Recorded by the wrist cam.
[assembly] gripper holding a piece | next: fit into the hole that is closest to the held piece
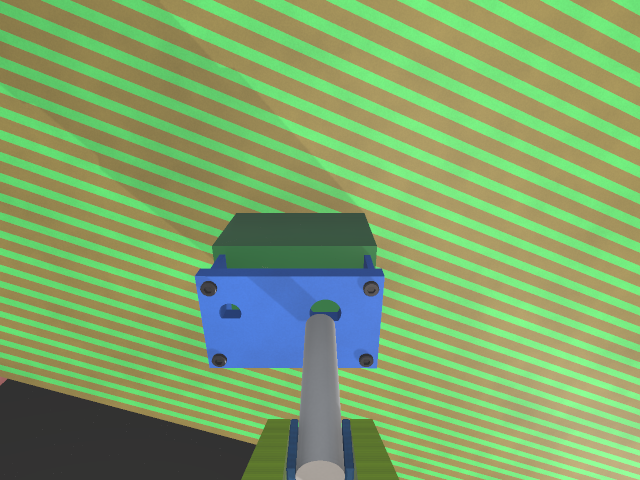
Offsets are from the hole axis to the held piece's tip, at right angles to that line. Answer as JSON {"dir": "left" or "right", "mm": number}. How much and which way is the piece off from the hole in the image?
{"dir": "left", "mm": 2.3}
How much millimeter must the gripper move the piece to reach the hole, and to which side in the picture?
2.3 mm to the right
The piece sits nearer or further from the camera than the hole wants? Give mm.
Further, 4.8 mm.
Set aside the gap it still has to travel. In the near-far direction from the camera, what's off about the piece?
It's too far from the camera.
